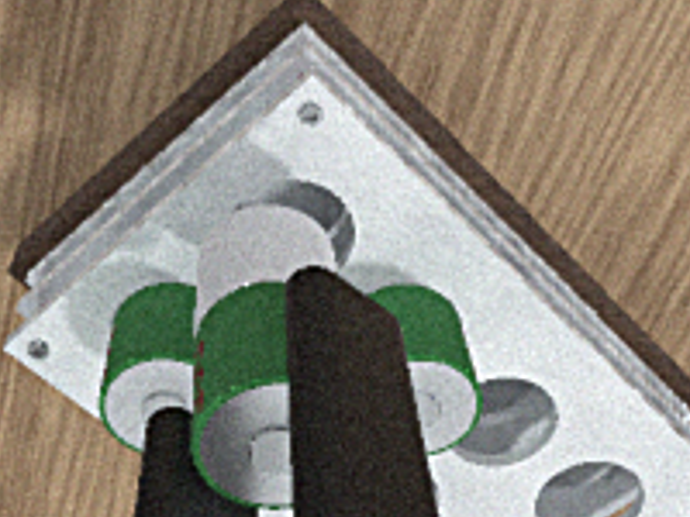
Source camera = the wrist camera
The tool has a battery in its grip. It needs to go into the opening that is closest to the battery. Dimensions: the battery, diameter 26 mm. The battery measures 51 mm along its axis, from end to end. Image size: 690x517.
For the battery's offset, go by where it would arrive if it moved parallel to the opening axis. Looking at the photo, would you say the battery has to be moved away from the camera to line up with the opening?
Yes
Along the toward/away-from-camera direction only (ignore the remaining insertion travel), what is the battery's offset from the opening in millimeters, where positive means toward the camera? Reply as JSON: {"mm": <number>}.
{"mm": 4.1}
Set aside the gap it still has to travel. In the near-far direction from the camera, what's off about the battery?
It's too near the camera.
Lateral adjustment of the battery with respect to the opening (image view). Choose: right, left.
Right
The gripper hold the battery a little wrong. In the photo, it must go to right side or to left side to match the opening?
Right side
